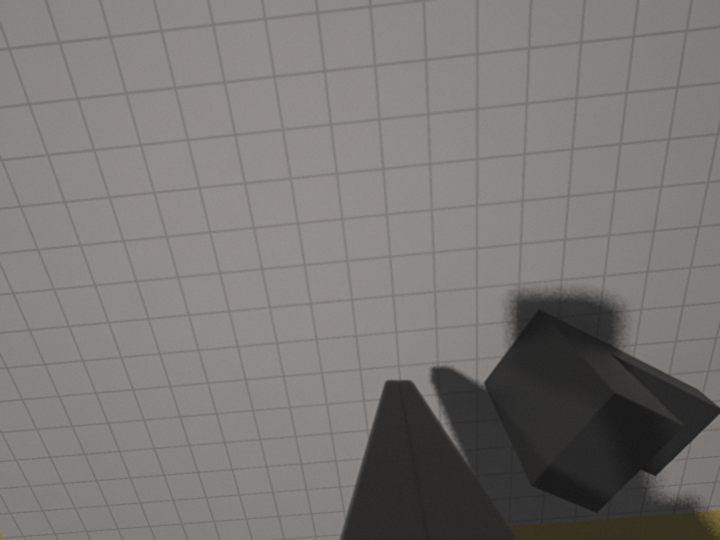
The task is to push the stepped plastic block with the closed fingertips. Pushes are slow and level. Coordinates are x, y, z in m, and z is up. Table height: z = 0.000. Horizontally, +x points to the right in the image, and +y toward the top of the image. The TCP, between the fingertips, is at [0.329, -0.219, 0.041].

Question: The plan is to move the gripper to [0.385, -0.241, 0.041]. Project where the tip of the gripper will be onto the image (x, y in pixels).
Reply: [590, 447]

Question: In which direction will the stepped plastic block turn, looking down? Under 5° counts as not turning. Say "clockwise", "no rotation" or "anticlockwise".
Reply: no rotation

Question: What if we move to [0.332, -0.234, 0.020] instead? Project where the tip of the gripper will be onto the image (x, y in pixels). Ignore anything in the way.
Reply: [401, 382]

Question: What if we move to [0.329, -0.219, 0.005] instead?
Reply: [390, 323]
